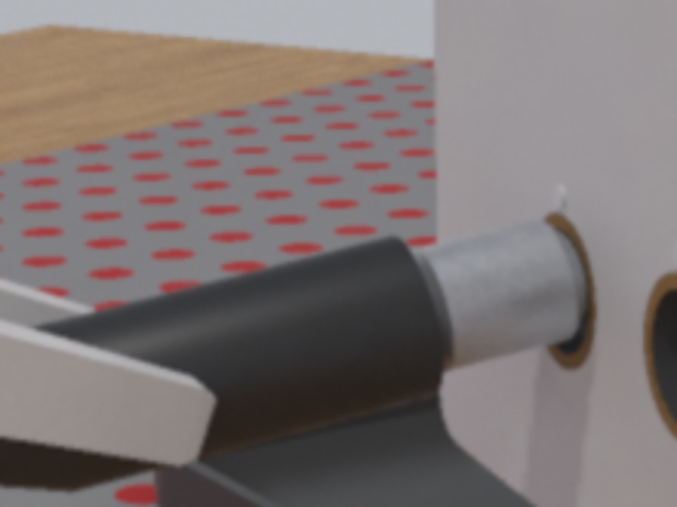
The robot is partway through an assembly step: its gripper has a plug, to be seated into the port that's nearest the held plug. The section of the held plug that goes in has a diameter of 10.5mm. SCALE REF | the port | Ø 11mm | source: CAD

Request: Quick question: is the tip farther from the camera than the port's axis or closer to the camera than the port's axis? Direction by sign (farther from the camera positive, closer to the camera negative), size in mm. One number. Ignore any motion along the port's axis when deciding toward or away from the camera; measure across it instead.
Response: -3

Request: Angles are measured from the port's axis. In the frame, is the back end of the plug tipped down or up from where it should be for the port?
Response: down

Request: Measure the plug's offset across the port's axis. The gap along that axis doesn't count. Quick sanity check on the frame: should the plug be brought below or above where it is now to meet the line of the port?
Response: Below

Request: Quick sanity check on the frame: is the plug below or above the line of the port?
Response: Above

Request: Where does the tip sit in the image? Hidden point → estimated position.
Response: (567, 274)

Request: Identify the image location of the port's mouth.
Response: (562, 291)

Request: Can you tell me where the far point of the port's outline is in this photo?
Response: (537, 293)

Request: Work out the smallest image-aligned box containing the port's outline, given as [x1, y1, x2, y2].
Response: [536, 227, 589, 354]

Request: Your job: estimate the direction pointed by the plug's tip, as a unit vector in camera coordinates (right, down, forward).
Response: [0.95, -0.23, 0.19]

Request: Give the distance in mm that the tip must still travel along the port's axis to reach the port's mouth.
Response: 1 mm

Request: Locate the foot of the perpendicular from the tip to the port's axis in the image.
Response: (554, 292)

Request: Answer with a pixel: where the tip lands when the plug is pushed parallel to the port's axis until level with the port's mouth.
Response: (575, 273)
